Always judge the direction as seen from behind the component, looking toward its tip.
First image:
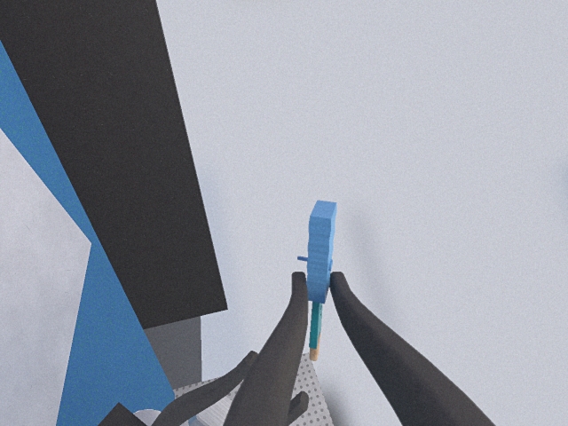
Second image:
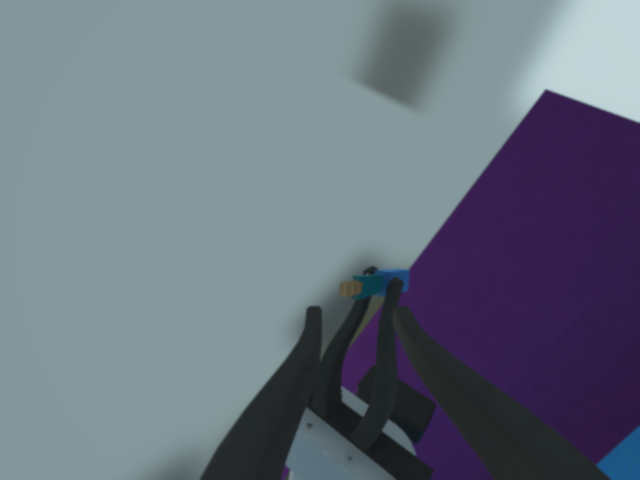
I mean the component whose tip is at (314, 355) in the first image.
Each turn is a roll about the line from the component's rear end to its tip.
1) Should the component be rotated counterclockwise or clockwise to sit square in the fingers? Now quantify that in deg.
Counterclockwise, 16°
